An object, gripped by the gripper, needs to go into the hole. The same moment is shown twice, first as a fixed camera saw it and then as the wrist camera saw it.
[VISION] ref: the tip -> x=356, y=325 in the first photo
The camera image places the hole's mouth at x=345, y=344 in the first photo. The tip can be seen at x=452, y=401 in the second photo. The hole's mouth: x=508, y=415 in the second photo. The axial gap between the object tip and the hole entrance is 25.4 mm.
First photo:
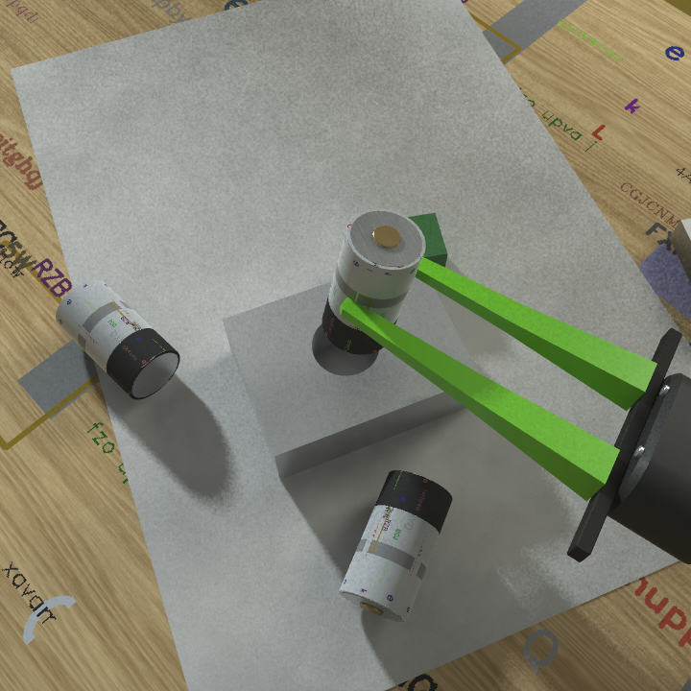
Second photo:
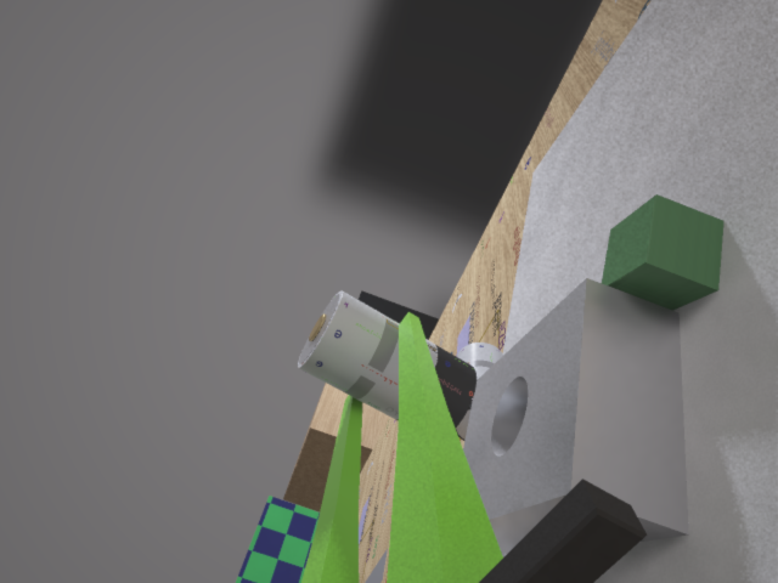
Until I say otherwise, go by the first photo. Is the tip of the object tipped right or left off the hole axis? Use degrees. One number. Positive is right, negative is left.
-10
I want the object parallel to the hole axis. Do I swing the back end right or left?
Left
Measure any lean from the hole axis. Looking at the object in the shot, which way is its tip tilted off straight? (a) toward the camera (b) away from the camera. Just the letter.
a
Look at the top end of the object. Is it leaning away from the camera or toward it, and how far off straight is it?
Away from the camera, 8 degrees
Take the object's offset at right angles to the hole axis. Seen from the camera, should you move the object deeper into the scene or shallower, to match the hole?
Deeper
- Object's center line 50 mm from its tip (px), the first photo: x=380, y=255
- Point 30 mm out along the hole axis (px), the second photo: x=441, y=391
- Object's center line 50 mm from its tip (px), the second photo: x=344, y=342
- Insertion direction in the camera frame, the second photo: [0.94, 0.35, 0.06]
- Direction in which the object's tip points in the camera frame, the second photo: [0.84, 0.50, 0.21]
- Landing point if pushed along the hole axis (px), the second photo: x=511, y=423
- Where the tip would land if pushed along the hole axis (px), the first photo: x=355, y=349
